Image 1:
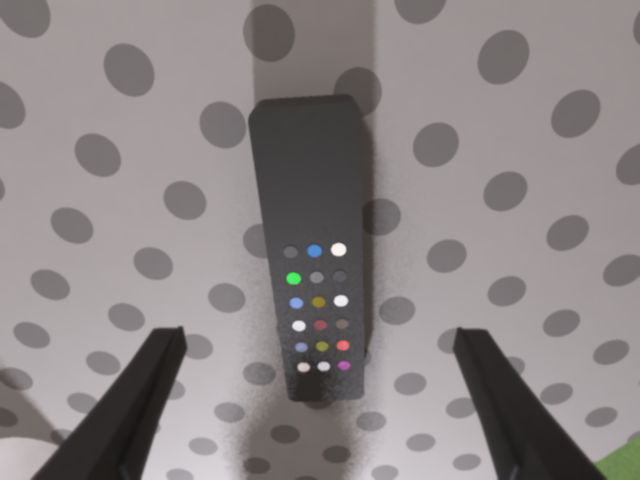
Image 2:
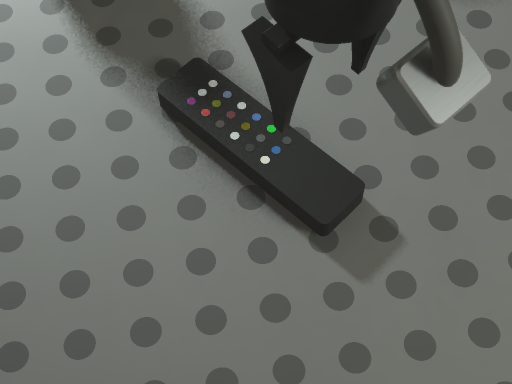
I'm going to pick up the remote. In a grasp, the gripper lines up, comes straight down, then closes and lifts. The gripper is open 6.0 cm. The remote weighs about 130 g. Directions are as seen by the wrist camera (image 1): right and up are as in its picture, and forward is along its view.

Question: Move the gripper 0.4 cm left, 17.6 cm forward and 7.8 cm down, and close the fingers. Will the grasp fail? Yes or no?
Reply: Yes

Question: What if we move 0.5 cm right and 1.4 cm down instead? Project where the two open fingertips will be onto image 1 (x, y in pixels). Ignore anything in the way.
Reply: (207, 397) and (476, 398)

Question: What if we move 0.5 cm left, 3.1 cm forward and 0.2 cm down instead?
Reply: (201, 319) and (403, 319)

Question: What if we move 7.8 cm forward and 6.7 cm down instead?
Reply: (247, 454) and (392, 454)

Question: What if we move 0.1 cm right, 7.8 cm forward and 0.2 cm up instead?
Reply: (250, 288) and (395, 288)
